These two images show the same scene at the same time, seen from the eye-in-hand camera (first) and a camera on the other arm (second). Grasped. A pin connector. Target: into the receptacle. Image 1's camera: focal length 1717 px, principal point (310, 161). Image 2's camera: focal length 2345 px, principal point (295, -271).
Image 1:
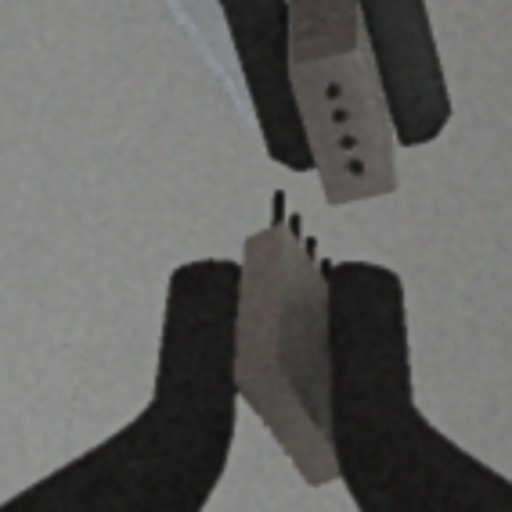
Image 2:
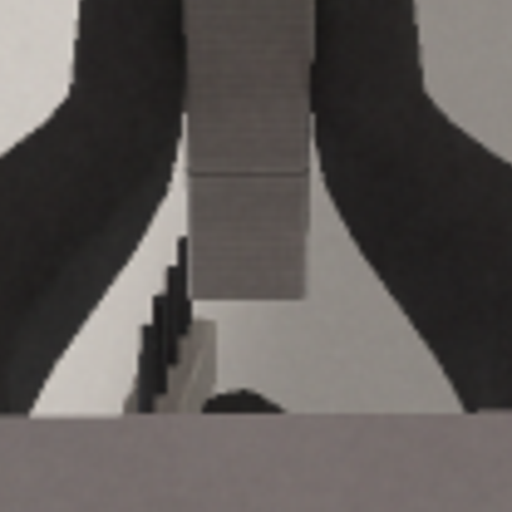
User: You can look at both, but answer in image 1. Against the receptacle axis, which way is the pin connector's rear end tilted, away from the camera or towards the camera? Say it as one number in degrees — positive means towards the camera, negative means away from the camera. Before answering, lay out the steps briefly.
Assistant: If it were straight, the pin connector would be seen about 31° from end-on
It's seen about 33° from end-on
Its rear end leans 33 - 31 = 2° away from the camera, so its leading end points towards the camera
So: -2
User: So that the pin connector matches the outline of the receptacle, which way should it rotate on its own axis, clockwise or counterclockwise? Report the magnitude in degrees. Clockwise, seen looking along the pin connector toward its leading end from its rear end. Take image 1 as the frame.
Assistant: 15 degrees clockwise
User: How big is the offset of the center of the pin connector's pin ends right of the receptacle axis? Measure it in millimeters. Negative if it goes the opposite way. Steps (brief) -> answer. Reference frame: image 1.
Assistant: Leading end at (302, 229), receptacle at (344, 130)
Gap along the axis ≈ 8.3 mm
Pushed straight in, it lands at (302, 181)
Its miss has a component of 42.7 px left
Scale that way ≈ 11.65 px/mm
Offset = 42.7 / 11.65 = 3.7 mm
So: -3.7
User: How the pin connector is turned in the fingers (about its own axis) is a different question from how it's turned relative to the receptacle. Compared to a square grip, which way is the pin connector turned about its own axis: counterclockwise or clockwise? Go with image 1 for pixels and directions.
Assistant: counterclockwise
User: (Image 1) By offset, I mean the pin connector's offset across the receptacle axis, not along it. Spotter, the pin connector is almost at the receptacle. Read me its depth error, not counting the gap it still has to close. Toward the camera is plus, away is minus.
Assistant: -4.9 mm
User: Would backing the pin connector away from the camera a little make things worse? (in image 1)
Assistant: Yes
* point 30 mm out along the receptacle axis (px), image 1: (353, 325)
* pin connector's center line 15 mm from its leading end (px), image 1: (298, 338)
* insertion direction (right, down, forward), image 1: [0.00, -0.47, 0.88]
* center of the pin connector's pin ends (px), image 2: (167, 284)
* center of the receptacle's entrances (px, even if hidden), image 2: (247, 215)
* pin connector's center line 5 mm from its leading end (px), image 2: (165, 348)
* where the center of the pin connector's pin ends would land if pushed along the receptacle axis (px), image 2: (164, 171)
